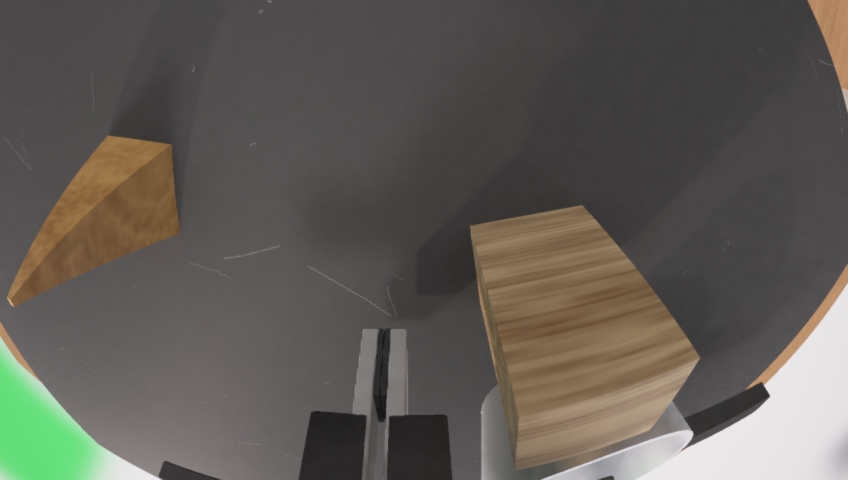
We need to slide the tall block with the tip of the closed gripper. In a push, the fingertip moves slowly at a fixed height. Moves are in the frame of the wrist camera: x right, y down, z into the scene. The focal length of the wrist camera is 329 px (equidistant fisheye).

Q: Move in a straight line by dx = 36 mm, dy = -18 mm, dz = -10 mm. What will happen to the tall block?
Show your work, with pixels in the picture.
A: The push goes from (386, 345) to (498, 301).
In the picture, it goes mostly right.
The center of mass is at (560, 324). Projected to the push's height, it's at (541, 283).
The push's line passes through the center of mass.
Pushing right, through the center of mass, slides it with almost no turn.
Answer: It slides along with almost no turn.
